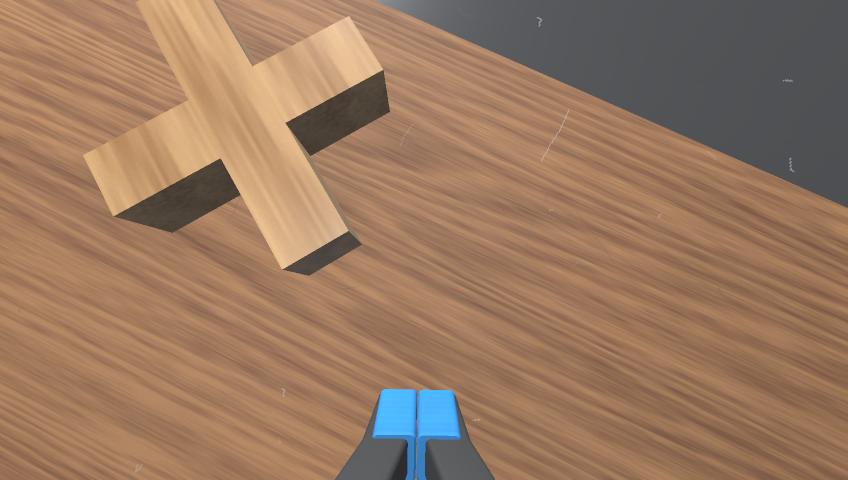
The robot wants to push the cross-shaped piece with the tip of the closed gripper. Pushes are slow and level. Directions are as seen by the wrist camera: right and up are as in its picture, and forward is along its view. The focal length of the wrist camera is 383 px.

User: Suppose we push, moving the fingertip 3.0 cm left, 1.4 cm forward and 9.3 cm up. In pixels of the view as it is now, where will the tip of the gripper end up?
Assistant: (328, 116)

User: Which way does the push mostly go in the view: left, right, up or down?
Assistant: up

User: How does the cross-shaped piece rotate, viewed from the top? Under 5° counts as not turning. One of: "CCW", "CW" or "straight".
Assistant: CCW
